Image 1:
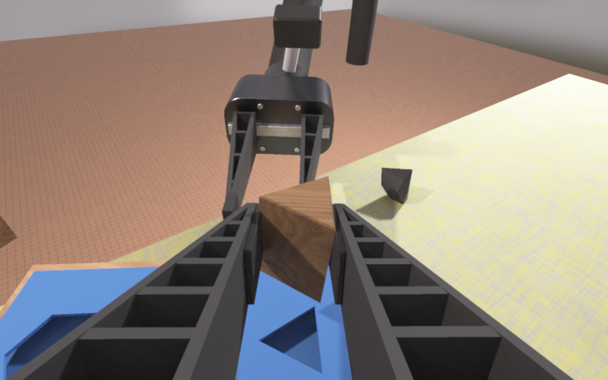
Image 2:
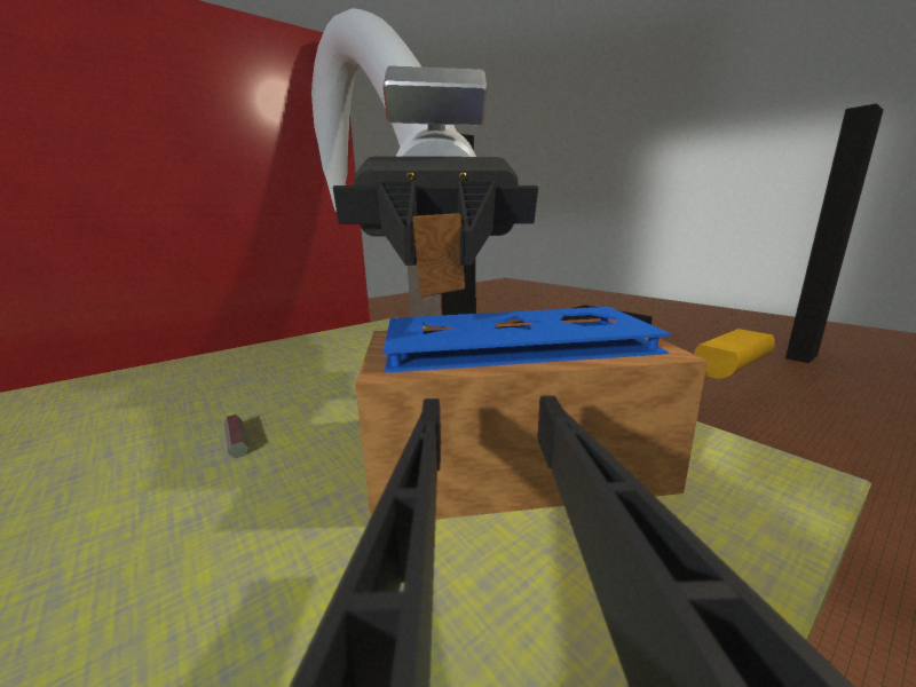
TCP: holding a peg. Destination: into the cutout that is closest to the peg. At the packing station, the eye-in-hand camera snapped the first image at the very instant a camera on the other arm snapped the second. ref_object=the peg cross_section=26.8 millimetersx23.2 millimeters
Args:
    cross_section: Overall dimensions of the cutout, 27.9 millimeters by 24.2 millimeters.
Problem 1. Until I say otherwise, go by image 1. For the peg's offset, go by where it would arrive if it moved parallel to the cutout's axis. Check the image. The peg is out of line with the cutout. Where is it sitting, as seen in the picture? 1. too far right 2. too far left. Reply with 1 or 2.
2

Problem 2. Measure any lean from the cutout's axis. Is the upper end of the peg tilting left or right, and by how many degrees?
Right, 2 degrees

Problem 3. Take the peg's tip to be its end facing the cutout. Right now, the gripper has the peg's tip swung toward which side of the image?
Left

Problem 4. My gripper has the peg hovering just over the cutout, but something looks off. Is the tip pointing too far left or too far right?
Too far left.

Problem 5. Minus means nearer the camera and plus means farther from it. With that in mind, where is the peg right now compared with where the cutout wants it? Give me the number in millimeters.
+14.7 mm

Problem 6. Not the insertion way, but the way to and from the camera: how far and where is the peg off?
14.7 mm too far from the camera

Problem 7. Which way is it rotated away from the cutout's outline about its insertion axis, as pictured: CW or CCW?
CW

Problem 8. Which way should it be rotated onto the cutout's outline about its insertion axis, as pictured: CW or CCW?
CCW

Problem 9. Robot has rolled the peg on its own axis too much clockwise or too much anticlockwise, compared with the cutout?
clockwise
